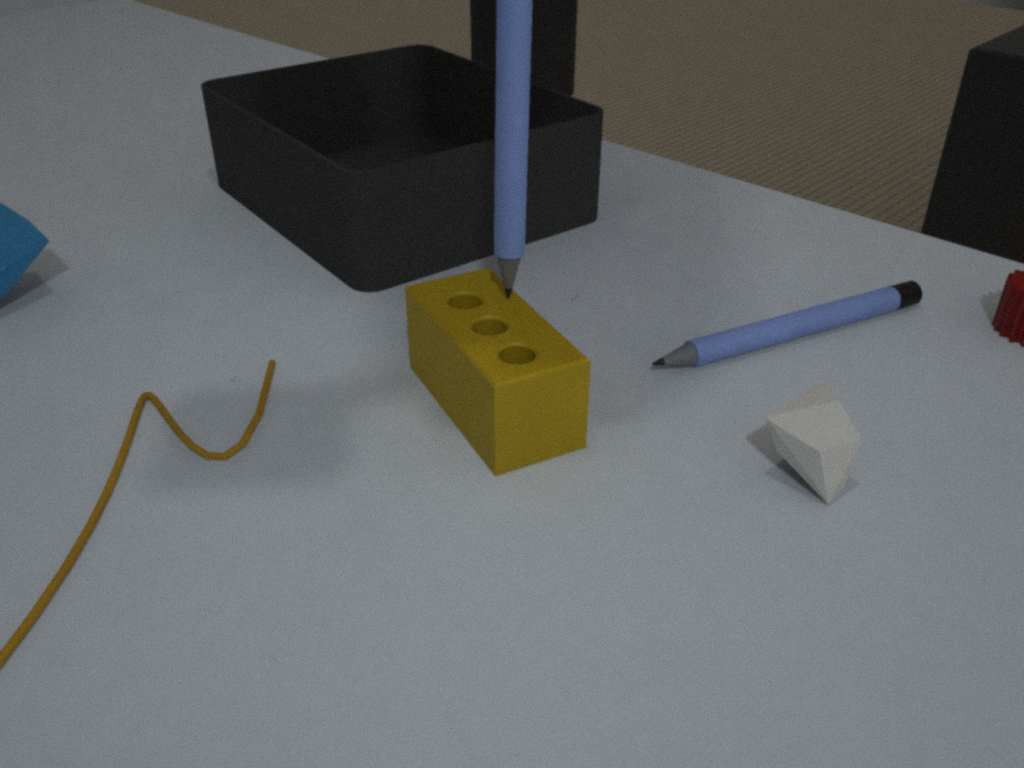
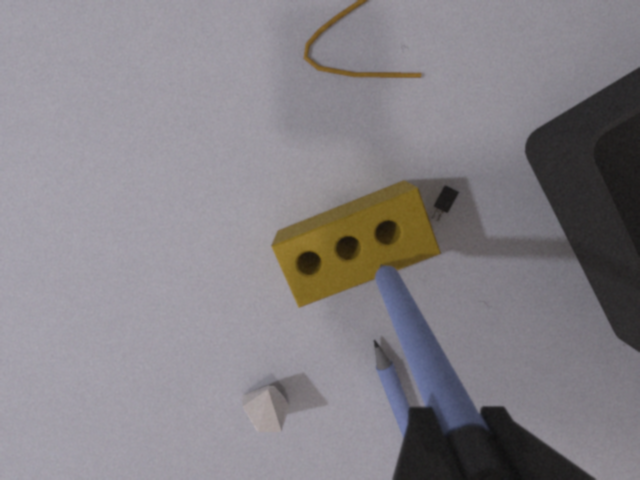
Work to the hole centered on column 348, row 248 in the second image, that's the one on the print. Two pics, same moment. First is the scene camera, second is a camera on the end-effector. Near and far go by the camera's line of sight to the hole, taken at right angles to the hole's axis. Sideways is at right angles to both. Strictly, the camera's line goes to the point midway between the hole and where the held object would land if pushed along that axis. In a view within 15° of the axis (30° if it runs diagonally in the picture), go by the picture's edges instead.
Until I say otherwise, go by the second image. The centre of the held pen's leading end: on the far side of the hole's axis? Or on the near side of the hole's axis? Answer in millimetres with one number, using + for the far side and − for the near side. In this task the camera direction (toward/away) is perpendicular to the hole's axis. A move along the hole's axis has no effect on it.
13

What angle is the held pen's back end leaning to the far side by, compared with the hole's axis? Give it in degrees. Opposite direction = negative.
1
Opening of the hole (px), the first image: (489, 325)
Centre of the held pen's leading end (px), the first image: (508, 297)
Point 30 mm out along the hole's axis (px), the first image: (488, 246)
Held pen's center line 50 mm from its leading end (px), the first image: (511, 164)
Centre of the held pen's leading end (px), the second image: (381, 265)
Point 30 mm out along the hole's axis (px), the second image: (353, 266)
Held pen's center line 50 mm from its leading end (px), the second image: (400, 305)
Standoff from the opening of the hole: 2 mm
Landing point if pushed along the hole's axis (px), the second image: (380, 263)
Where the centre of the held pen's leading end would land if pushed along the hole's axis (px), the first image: (508, 302)
